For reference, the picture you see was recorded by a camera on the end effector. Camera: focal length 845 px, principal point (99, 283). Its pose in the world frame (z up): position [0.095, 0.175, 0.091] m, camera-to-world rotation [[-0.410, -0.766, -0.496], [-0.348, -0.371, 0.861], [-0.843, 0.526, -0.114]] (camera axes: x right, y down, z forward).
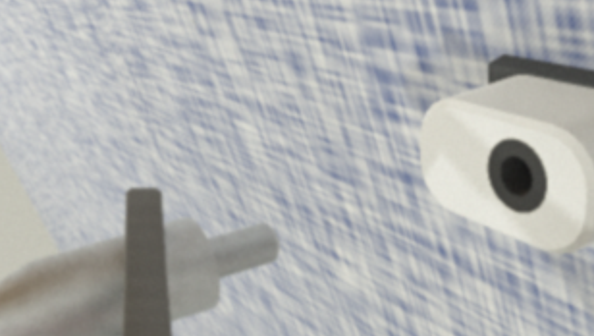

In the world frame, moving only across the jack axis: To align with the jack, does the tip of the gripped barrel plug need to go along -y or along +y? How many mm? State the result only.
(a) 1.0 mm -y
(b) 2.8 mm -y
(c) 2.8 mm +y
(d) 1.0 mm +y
b
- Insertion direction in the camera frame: [0.92, -0.32, 0.24]
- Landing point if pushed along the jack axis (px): (501, 161)

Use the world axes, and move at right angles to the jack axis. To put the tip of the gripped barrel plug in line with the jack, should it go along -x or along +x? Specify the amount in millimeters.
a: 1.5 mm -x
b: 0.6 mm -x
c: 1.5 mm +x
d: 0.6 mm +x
a
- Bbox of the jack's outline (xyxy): [500, 155, 533, 196]

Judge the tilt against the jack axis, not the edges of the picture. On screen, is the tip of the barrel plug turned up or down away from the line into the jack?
down
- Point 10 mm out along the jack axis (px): (458, 196)

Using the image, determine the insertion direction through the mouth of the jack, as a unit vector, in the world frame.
[-0.25, 0.00, -0.97]

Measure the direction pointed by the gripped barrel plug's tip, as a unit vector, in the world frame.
[-0.29, -0.02, -0.96]
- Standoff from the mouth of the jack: 37.8 mm

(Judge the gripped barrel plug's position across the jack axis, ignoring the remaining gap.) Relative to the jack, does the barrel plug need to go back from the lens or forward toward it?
Forward toward the lens, 1.7 mm.

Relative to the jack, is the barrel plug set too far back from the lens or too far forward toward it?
Too far back from the lens, 1.7 mm.
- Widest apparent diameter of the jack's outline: 42 px
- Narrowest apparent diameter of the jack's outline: 31 px
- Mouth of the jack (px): (516, 176)
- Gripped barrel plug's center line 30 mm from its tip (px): (60, 304)
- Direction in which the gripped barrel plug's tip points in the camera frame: [0.93, -0.28, 0.23]

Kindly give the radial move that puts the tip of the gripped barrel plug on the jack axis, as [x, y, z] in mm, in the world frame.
[-1.5, -2.8, 0.4]
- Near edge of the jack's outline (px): (531, 171)
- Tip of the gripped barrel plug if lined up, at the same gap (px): (285, 258)
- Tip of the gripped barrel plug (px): (272, 240)
